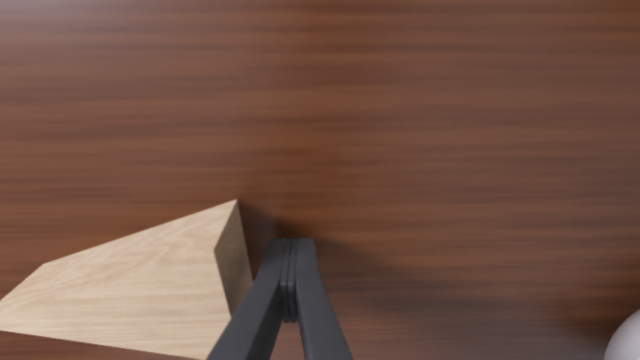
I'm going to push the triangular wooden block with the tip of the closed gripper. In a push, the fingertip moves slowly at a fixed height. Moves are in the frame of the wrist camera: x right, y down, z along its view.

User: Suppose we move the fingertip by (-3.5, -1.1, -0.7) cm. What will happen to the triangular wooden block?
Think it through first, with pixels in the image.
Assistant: The push goes from (293, 257) to (208, 234).
In the image, it goes mostly left.
The center of mass is at (163, 285). Projected to the push's height, it's at (174, 267).
The push's line passes above the center of mass.
Pushing left, above the center of mass, turns it counterclockwise.
Answer: It slides, and turns counterclockwise by about 15° (seen from above).

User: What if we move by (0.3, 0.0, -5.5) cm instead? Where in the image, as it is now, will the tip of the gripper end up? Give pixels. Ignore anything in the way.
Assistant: (285, 315)
